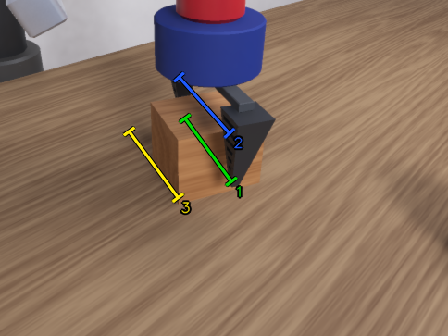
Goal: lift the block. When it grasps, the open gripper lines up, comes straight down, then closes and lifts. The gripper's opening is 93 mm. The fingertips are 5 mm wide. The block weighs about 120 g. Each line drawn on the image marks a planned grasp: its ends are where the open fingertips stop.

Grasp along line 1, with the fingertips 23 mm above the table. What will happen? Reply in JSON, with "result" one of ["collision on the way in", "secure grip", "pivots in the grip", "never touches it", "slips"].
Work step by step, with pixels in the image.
Open fingertips: [185, 118] and [231, 181]
Way in: clear.
The fingers overlap it by 30 mm from their tips.
Width at the pads: 58 mm
Once gripped, the pads press on it head-on.
Weight: about 120 g
Center of mass: [205, 142], 1 mm horizontally from the middle of where it's gripped
The pads can hold that.
Answer: {"result": "secure grip"}
